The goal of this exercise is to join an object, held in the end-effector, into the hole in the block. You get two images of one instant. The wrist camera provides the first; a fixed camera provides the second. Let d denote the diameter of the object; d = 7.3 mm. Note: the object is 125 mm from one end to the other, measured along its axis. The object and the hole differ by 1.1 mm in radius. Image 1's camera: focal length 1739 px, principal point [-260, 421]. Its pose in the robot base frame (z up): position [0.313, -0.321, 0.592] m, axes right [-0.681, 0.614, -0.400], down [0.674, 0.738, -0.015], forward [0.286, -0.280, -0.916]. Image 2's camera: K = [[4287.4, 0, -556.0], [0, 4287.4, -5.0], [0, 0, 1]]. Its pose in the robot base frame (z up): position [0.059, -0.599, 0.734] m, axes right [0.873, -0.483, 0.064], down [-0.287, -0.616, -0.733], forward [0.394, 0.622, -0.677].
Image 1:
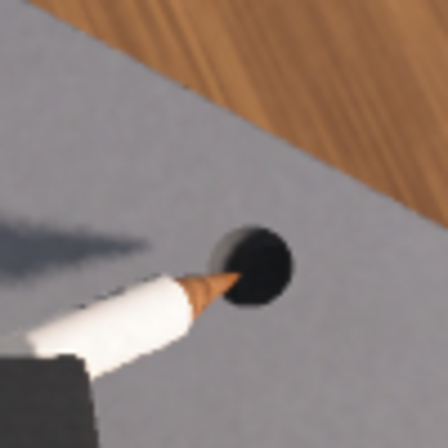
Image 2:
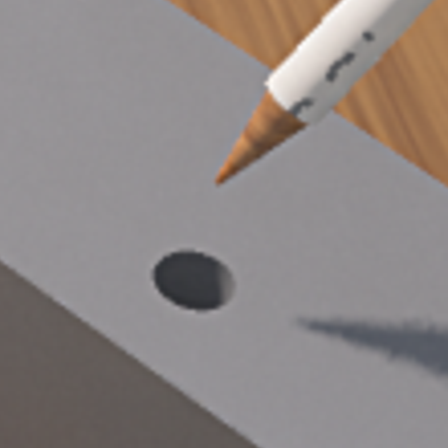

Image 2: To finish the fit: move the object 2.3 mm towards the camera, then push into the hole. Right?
Not yet. Swing the object's back end 26° left and 24° towards the camera, pivoting on its leading end. Then make that move, and guide it straight in.
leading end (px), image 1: [235, 275]
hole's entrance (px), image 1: [250, 266]
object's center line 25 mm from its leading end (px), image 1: [87, 341]
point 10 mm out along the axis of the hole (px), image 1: [238, 258]
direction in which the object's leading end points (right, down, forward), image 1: [0.76, -0.31, 0.57]
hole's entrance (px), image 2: [194, 280]
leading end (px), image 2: [216, 183]
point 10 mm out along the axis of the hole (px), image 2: [210, 219]
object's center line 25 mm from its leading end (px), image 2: [364, 25]
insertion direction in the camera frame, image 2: [-0.06, 0.73, 0.68]
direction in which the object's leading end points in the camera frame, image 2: [-0.58, 0.72, 0.38]
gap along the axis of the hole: 13.6 mm
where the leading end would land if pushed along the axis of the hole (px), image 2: [194, 266]
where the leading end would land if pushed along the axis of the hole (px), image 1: [252, 286]
